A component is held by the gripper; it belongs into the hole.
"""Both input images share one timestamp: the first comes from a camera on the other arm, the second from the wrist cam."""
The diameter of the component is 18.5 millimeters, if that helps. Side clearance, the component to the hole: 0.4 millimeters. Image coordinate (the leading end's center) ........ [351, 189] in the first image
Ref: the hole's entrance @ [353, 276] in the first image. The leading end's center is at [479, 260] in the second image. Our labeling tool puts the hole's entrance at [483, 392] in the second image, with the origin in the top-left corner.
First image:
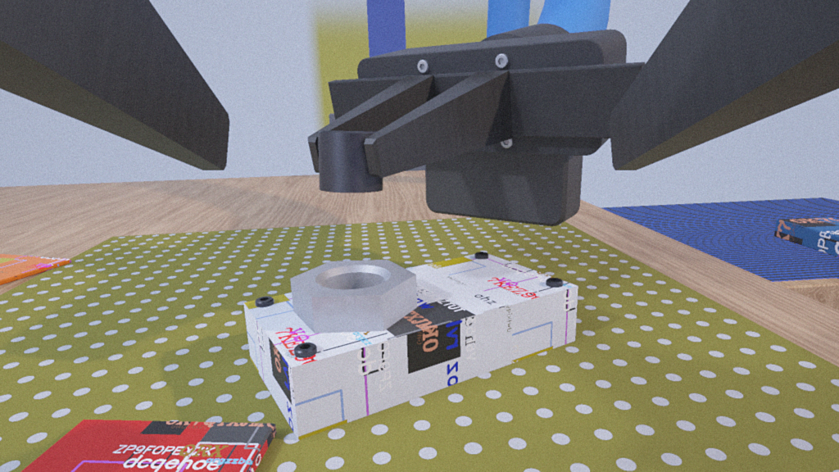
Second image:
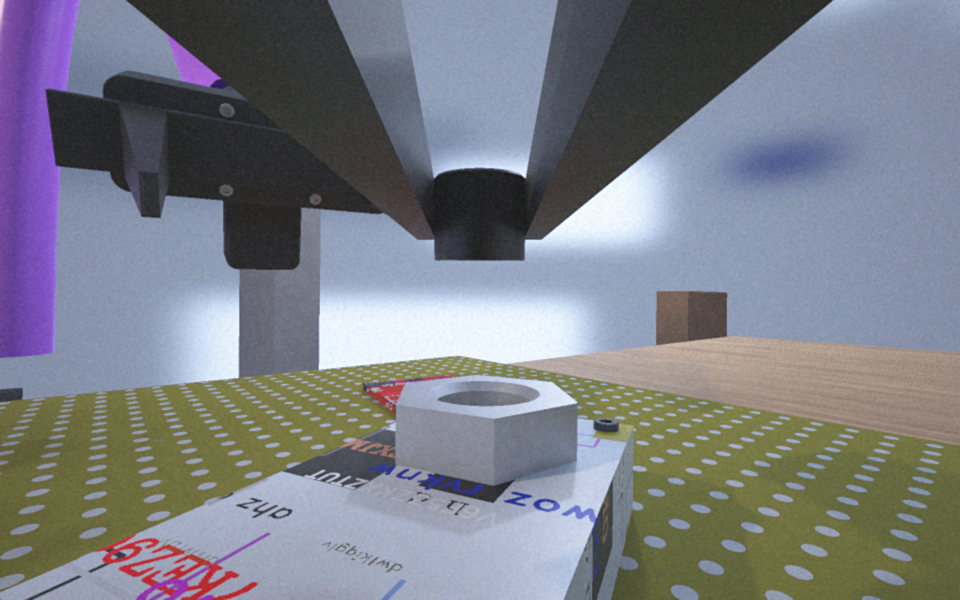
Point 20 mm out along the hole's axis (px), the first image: [349, 212]
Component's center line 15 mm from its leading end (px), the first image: [351, 137]
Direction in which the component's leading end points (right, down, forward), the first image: [-0.02, 0.98, 0.20]
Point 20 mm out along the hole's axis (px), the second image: [484, 294]
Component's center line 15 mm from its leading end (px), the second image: [479, 186]
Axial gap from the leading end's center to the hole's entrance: 27.0 mm
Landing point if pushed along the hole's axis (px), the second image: [478, 392]
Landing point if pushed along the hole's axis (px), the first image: [356, 276]
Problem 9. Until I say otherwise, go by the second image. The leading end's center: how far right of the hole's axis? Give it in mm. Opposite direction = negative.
-1.1
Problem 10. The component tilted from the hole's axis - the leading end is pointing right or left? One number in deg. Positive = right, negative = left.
1
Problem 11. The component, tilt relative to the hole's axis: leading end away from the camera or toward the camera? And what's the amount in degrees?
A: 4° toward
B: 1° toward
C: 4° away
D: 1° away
C
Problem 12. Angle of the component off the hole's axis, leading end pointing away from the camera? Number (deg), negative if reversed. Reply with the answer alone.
4
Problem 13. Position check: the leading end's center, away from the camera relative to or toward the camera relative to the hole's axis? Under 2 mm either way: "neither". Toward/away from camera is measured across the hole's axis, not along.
neither
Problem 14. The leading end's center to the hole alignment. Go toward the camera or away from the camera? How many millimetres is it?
Away, 0.3 mm
